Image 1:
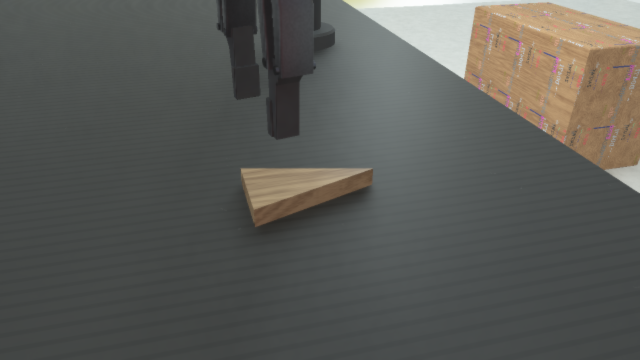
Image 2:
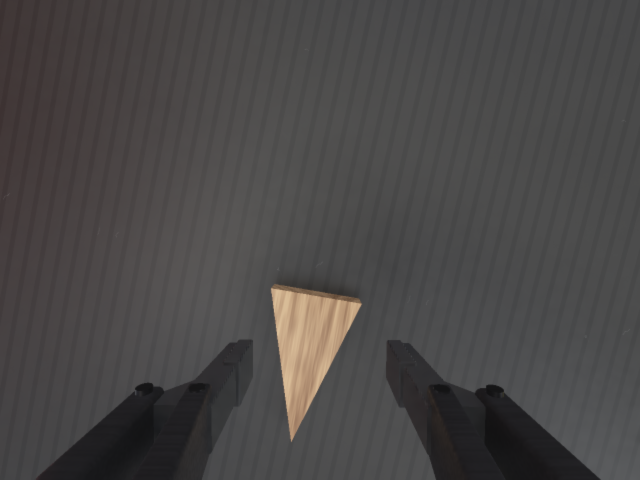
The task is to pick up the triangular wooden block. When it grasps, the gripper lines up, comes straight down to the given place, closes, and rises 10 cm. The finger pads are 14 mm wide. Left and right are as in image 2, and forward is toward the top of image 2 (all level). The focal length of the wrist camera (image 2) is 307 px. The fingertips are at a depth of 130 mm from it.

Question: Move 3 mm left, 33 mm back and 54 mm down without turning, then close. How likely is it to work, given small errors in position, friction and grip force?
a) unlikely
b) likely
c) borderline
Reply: b
